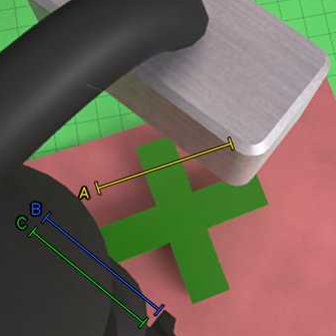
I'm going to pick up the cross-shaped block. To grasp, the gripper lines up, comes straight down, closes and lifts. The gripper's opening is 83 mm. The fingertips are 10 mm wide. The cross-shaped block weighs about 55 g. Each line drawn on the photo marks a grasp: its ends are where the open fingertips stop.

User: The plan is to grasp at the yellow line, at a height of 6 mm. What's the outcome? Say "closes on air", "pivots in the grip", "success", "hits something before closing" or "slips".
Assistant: success
